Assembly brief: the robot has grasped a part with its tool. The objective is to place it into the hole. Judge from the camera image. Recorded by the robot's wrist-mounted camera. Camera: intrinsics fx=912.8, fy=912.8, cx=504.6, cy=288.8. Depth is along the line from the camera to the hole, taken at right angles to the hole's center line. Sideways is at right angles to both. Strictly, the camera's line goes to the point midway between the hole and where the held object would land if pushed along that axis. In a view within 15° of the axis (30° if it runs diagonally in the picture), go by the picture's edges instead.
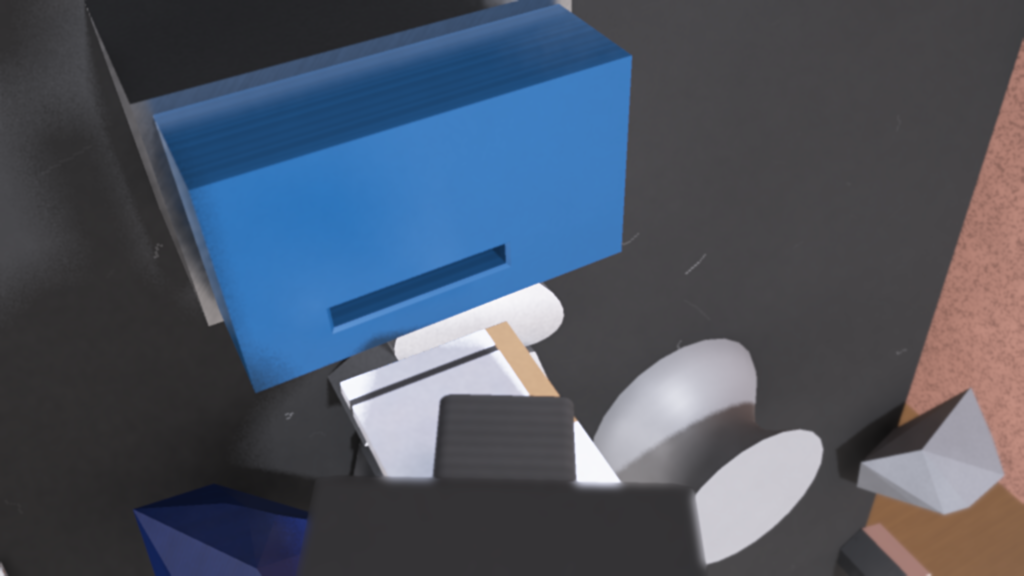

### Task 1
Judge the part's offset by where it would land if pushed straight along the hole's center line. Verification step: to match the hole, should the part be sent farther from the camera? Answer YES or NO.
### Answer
NO
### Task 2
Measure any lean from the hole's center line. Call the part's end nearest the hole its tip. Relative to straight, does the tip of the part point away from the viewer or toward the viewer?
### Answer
toward
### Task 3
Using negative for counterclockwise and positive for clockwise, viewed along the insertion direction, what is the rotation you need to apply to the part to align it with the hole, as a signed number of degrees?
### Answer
-2°
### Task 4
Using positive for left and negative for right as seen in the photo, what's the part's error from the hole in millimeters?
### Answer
+5 mm
